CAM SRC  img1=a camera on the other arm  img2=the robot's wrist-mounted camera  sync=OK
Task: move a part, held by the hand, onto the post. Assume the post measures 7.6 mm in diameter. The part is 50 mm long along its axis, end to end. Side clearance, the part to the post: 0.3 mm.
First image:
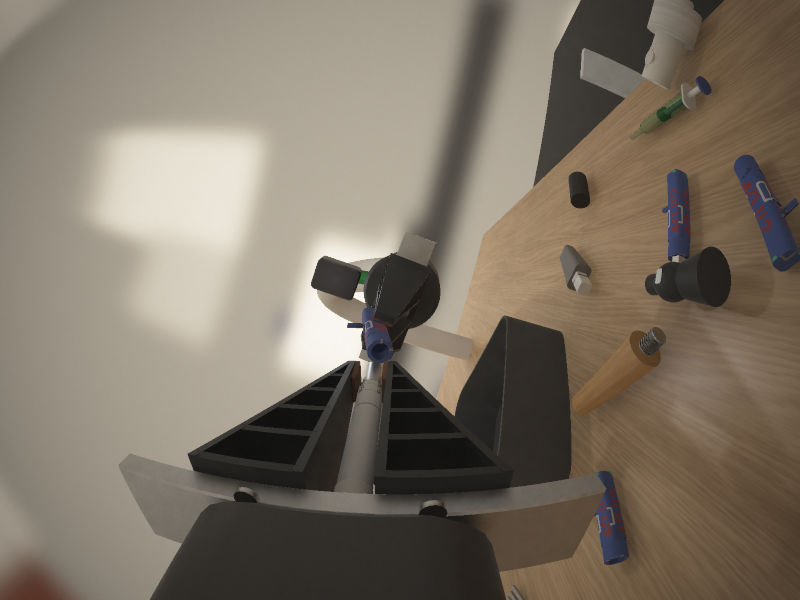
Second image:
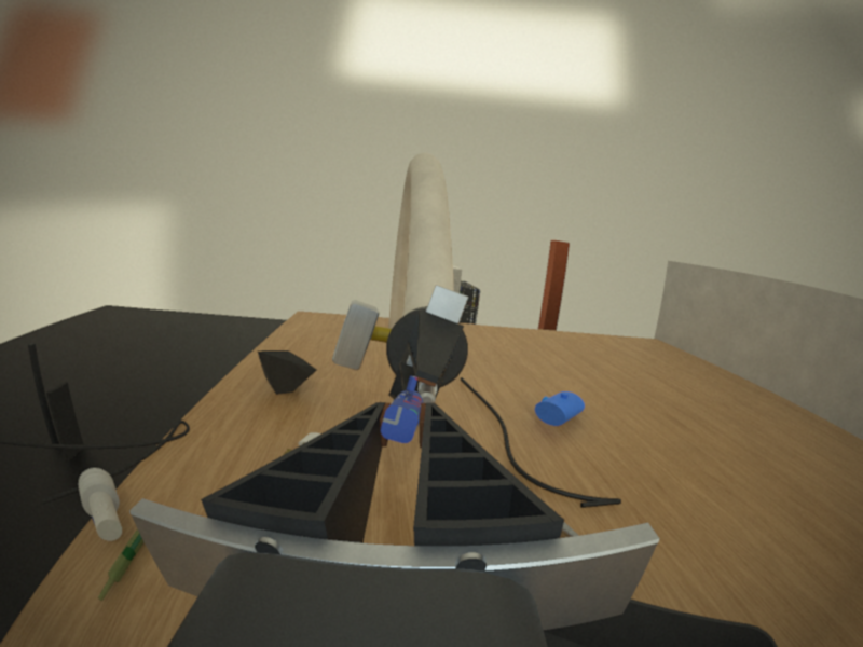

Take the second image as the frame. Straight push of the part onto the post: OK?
No. Tilt the part's tail end 10 deg away from the camera, pivoting on its leading end. Move the part 7.3 mm right and 1.2 mm toward the camera. Then slide it straight on.
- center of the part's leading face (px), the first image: (380, 351)
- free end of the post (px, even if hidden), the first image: (374, 368)
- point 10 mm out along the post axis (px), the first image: (376, 359)
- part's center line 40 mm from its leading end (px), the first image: (372, 321)
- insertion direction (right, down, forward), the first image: [0.00, 0.22, -0.98]
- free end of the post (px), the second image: (426, 401)
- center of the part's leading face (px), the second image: (409, 403)
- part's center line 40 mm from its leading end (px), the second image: (402, 419)
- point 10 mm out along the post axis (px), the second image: (426, 408)
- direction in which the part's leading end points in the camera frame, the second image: [0.00, 0.09, 1.00]
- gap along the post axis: 2.7 mm
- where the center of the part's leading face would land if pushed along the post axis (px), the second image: (410, 401)
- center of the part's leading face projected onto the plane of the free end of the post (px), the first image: (380, 353)
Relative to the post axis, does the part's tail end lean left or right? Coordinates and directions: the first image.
left
